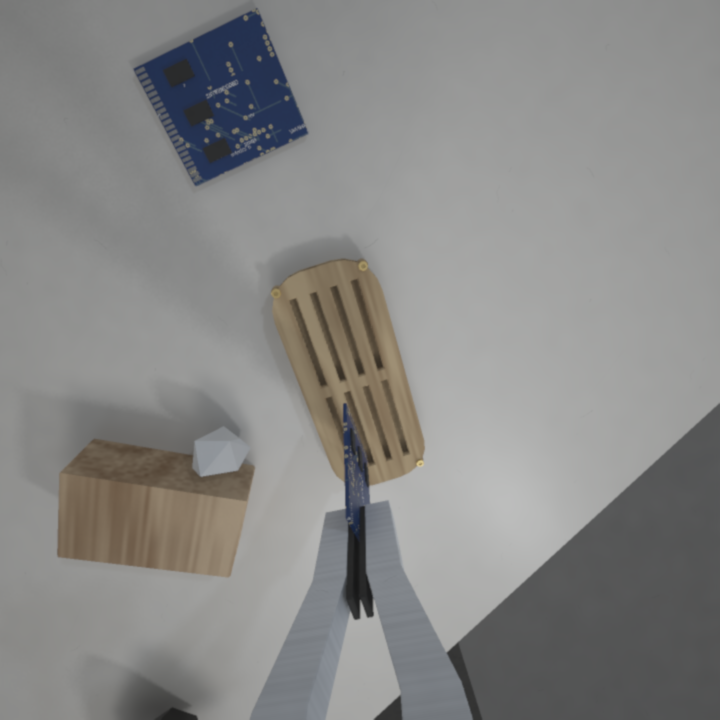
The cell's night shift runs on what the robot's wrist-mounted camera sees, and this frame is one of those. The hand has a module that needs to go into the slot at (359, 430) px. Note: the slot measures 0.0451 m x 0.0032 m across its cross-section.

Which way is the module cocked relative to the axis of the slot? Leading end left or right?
right
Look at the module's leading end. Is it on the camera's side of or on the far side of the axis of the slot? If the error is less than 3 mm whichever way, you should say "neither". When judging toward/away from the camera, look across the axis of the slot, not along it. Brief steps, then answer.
Leading end at [355, 431], slot at [359, 430]
Gap along the axis ≈ 14.2 mm
Pushed straight in, it lands at [353, 417]
Its miss has a component of 13.7 px towards the camera
Scale that way ≈ 1.72 px/mm
Offset = 13.7 / 1.72 = 8.0 mm
So: camera's side
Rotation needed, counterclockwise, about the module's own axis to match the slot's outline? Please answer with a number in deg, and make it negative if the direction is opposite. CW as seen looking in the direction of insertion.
2
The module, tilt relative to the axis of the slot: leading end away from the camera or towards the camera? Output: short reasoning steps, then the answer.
If it were straight, the module would be seen about 31° from end-on
It's seen about 54° from end-on
Its back end leans 54 - 31 = 23° away from the camera, so its leading end points towards the camera
So: towards
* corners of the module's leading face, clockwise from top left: [342, 403], [346, 402], [366, 455], [363, 456]
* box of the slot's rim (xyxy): [343, 391, 374, 465]
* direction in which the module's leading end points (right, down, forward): [-0.05, -0.69, 0.72]
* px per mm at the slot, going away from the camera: 1.7
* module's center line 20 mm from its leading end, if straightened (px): [359, 456]
